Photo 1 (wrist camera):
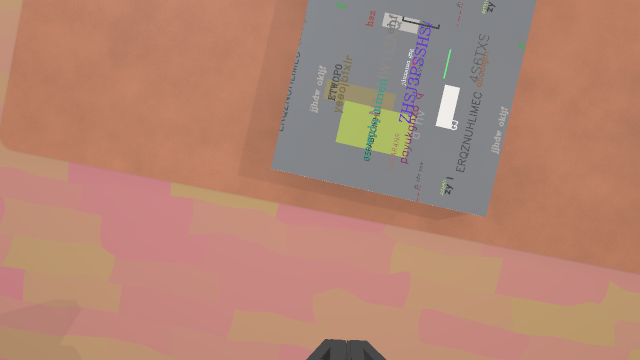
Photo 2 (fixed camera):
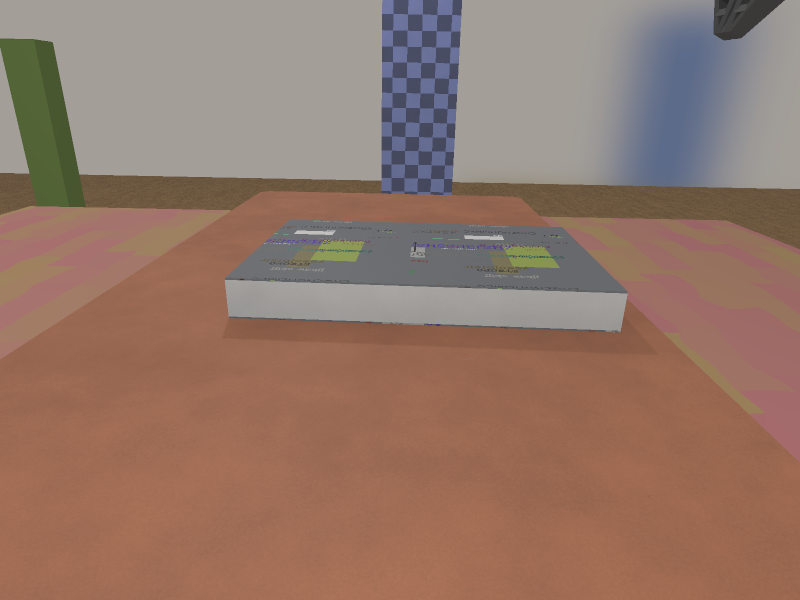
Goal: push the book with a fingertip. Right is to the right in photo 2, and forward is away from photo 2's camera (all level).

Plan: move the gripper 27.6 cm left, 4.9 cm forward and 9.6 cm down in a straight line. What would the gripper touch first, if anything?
Nothing
